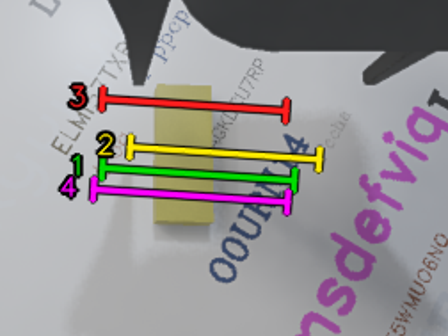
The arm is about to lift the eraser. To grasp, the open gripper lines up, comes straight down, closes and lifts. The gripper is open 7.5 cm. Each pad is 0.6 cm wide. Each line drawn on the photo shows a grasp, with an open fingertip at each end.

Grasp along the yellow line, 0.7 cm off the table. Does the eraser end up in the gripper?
Yes
